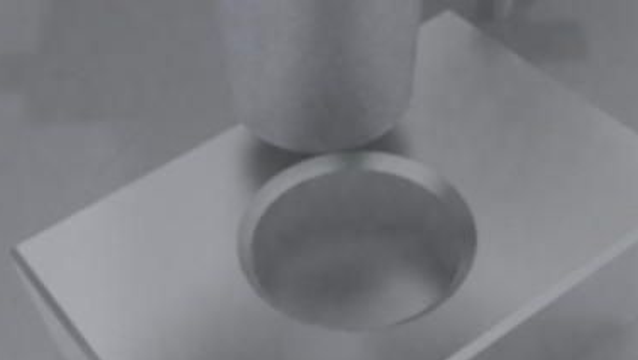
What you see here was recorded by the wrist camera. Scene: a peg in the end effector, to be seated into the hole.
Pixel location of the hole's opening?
(355, 234)

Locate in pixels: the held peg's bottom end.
(320, 94)

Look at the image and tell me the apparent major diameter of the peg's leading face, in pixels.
157 px

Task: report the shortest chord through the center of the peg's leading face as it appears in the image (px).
110 px

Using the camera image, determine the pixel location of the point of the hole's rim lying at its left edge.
(249, 238)

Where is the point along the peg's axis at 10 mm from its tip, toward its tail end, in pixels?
(319, 42)

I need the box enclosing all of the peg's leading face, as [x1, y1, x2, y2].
[242, 41, 399, 152]

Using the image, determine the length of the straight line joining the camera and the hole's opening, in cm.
12.9 cm

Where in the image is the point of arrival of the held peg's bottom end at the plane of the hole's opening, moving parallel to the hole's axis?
(321, 121)

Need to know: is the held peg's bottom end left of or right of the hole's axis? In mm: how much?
Left, 5 mm

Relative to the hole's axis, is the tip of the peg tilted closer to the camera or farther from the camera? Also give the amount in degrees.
Farther, 3.1°

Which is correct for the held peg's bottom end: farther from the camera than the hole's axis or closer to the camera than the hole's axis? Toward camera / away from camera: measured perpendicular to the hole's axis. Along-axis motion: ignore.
Farther
